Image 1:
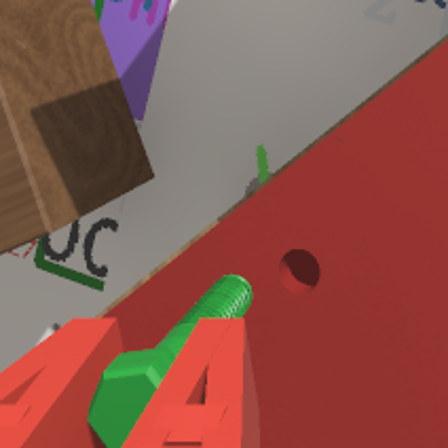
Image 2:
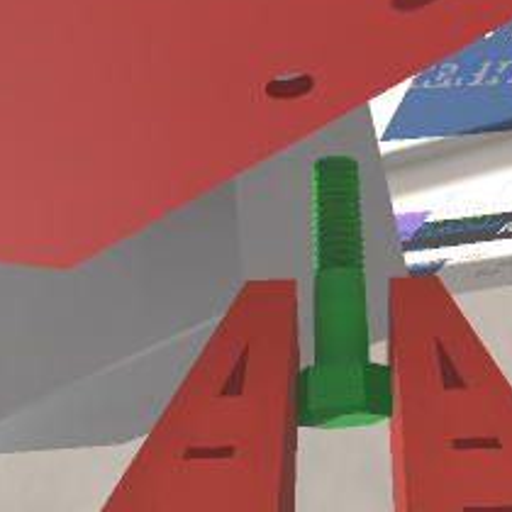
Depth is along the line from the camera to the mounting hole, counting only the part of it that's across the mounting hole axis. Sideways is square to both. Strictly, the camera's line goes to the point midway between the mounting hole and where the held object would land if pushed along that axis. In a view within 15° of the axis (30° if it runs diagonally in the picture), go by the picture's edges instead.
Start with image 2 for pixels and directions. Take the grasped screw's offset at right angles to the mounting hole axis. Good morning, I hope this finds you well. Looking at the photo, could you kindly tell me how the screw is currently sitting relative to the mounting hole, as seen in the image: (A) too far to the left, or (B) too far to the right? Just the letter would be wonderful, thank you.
B
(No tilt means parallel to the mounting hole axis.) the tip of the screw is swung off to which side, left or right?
right
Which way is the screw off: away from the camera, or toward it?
away
